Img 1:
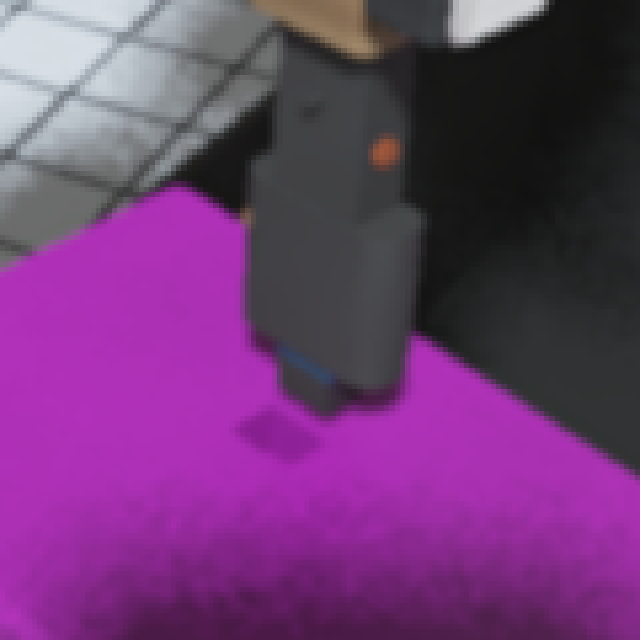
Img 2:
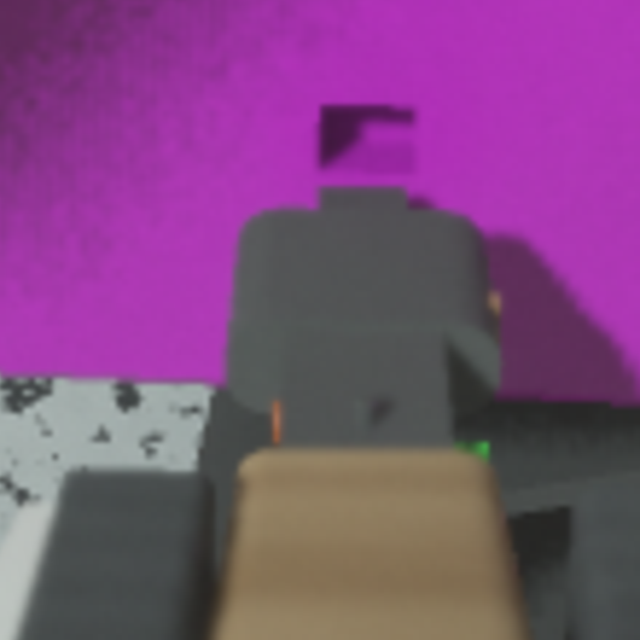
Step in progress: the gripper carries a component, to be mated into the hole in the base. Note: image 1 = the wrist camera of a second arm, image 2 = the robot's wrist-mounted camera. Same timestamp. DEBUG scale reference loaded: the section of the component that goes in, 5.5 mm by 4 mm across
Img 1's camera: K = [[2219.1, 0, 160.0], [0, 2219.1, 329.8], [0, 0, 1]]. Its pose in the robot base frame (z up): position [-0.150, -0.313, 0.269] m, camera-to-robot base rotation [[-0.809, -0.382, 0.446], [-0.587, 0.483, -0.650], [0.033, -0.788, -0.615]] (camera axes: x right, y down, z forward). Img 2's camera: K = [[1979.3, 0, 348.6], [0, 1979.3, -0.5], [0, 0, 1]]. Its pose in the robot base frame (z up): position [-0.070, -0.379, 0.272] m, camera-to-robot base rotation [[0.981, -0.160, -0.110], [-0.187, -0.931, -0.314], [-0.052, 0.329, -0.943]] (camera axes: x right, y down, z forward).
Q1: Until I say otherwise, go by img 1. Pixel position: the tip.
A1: [318, 391]
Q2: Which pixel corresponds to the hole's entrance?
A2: [278, 436]
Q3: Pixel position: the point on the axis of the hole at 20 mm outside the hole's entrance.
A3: [297, 224]
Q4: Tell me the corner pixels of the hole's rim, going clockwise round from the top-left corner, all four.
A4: [229, 429], [272, 404], [327, 443], [285, 469]
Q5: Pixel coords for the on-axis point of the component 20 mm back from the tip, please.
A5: [337, 166]
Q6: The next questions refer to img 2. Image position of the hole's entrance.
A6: [367, 139]
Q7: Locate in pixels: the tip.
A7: [360, 213]
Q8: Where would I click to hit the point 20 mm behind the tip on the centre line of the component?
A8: [363, 392]
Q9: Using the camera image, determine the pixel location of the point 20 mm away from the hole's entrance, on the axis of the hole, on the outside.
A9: [350, 288]
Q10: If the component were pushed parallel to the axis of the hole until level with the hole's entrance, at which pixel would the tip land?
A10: [362, 196]
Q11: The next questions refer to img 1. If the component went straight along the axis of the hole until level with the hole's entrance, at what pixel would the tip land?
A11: [316, 416]
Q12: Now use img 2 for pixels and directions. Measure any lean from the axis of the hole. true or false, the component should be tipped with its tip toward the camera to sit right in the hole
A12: false
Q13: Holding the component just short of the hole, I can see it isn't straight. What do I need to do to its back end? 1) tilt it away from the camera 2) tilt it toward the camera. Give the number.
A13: 2
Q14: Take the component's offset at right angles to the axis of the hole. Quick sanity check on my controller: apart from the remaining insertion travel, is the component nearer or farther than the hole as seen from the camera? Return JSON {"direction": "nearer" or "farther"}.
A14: {"direction": "farther"}
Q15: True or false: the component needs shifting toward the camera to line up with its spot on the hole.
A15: True
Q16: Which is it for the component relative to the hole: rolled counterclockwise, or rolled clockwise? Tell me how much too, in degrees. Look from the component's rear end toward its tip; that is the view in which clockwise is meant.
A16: 0°
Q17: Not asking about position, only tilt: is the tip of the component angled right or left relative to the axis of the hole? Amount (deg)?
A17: 3° left
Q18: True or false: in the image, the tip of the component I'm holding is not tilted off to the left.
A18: False
